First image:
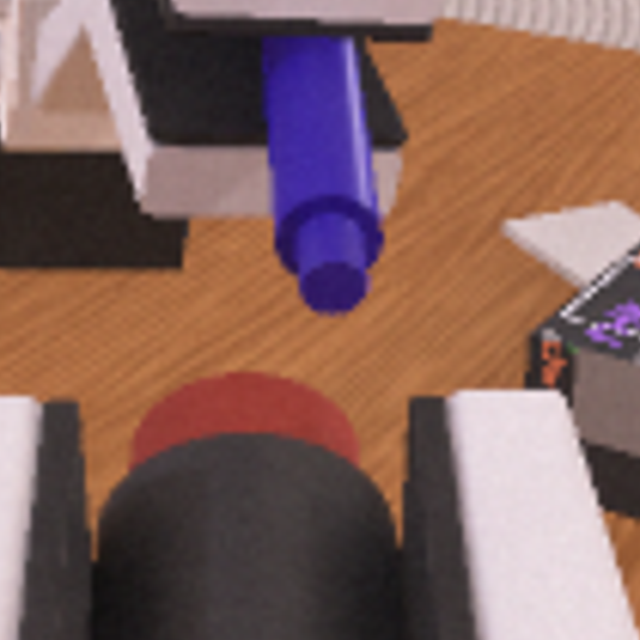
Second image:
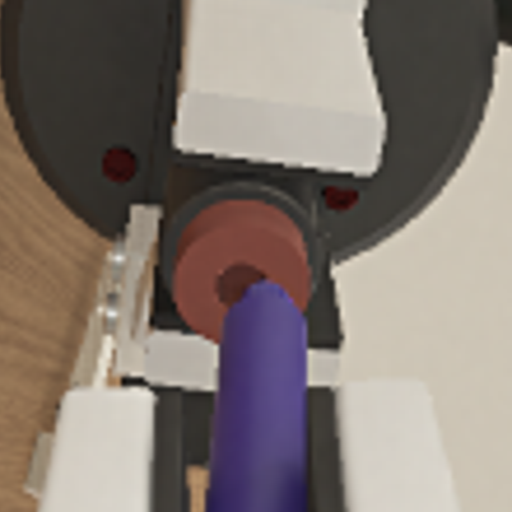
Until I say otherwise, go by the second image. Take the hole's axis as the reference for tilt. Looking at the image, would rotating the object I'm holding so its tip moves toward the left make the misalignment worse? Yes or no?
No
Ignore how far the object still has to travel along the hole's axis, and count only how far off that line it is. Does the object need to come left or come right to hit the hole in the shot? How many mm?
Left, 1.9 mm
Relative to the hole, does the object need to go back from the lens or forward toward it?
Back from the lens, 5.0 mm.
